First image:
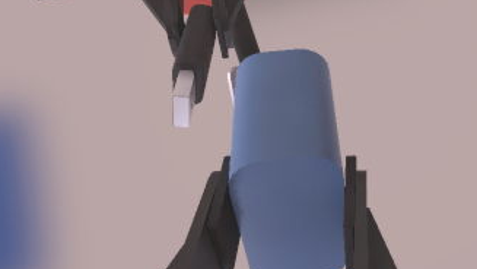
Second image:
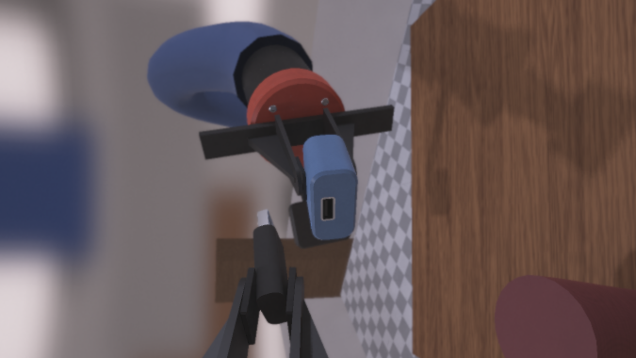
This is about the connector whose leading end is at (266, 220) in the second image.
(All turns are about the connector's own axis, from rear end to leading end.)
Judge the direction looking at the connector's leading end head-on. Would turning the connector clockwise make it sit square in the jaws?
No
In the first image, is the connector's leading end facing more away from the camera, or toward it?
Toward
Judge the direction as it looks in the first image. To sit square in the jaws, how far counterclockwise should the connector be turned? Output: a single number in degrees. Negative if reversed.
12
